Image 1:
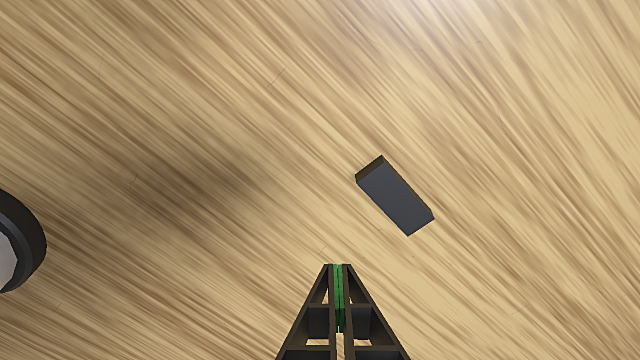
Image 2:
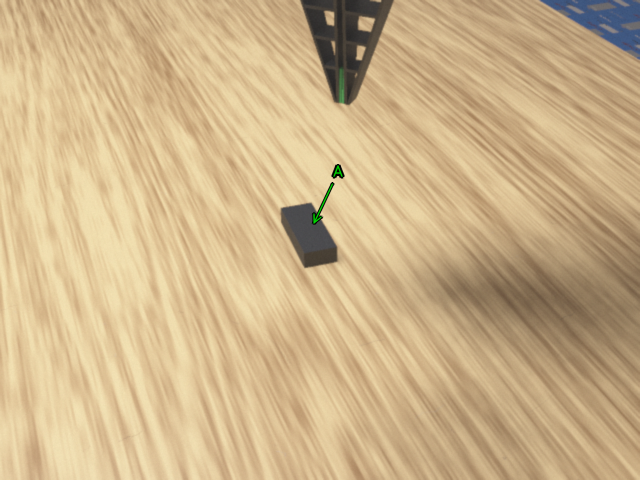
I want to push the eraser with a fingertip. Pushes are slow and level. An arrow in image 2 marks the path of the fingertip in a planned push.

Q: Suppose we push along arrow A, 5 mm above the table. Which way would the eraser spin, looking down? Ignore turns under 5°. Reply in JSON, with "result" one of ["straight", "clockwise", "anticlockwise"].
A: {"result": "anticlockwise"}

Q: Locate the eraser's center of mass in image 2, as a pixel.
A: (308, 234)
